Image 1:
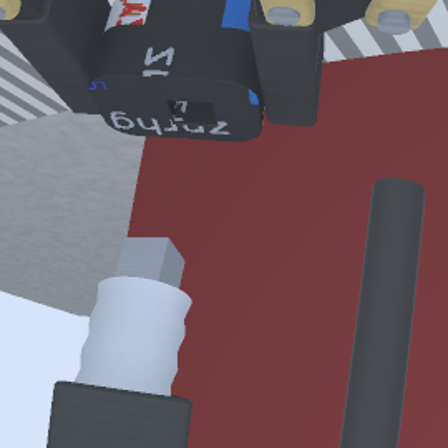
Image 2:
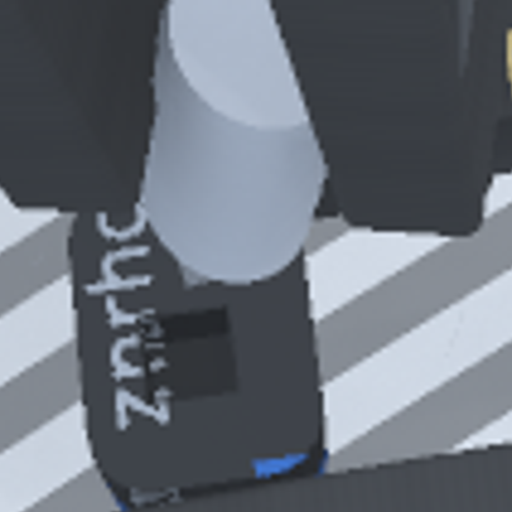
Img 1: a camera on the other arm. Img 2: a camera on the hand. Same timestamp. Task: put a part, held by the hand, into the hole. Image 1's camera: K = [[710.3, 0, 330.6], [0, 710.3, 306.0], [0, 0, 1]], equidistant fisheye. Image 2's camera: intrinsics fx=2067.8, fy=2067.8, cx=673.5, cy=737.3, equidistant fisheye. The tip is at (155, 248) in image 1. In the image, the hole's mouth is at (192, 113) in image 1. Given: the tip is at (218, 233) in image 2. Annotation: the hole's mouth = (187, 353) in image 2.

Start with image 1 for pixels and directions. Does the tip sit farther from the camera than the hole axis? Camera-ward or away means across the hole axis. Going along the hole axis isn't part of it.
No
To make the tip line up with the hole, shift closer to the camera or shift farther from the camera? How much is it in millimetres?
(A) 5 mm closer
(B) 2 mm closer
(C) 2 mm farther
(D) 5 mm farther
D
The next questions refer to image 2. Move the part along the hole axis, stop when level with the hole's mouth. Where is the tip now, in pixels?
(238, 338)
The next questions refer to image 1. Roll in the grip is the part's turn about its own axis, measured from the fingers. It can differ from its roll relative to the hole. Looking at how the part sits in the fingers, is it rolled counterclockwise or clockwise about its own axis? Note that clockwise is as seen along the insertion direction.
Counterclockwise
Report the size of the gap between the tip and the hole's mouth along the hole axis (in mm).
29 mm
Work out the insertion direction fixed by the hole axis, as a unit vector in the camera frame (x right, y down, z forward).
[0.09, -0.96, 0.25]
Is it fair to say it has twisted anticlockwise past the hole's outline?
Yes
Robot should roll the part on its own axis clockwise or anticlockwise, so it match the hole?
clockwise
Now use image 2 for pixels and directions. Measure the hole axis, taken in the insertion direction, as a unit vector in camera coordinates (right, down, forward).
[-0.14, 0.12, 0.98]
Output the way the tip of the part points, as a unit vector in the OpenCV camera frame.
[-0.29, 0.17, 0.94]
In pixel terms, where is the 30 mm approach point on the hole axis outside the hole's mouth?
(157, 246)
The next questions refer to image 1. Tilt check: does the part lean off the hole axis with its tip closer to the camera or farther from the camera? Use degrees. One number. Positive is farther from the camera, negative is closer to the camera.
+8.0
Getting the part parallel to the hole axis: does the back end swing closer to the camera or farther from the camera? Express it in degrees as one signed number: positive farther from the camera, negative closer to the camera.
+8.0
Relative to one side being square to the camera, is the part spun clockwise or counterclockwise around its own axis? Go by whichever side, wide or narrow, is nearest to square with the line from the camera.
Counterclockwise
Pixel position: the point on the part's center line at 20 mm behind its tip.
(128, 360)
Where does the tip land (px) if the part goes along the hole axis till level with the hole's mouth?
(183, 100)
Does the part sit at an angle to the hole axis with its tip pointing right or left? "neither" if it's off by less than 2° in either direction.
Right
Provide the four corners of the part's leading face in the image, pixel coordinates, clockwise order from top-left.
(126, 236), (168, 237), (184, 259), (144, 258)
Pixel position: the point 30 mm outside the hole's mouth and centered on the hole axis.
(165, 264)
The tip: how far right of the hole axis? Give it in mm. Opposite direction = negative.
-2
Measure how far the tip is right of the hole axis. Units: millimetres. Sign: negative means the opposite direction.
-2
